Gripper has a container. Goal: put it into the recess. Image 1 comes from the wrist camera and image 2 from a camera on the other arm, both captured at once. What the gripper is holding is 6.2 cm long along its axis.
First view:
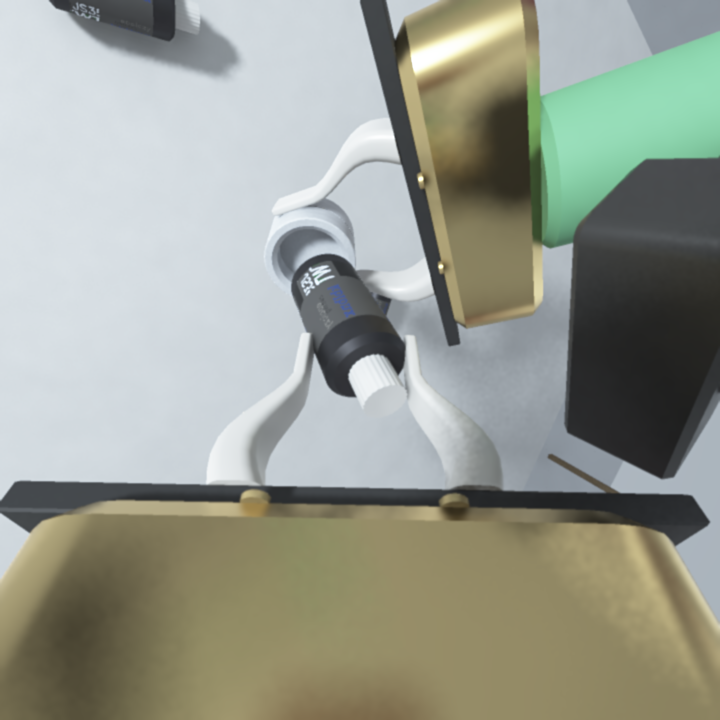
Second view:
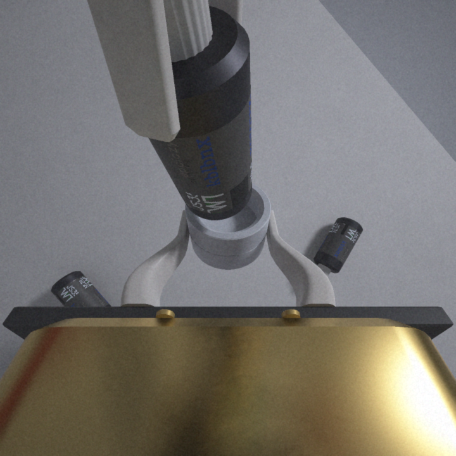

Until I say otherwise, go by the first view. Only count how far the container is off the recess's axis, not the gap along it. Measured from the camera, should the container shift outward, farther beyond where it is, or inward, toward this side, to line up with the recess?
Inward

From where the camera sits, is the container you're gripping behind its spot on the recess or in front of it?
Behind

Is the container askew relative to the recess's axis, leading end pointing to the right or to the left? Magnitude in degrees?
Left, 17 degrees

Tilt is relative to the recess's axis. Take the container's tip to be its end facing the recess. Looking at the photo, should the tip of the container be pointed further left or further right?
It should be pointed further right.

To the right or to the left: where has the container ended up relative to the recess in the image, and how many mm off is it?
To the right, 5.4 mm
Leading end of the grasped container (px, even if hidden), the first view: (323, 282)
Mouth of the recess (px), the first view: (310, 263)
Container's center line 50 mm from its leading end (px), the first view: (369, 370)
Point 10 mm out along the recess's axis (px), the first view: (309, 276)
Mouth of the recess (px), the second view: (227, 204)
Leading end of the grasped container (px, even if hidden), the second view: (218, 191)
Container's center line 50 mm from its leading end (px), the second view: (177, 41)
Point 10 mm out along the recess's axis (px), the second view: (227, 186)
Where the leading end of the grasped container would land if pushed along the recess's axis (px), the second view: (218, 211)
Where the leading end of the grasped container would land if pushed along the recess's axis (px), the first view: (323, 267)

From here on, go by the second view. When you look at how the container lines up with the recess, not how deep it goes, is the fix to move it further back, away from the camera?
Yes
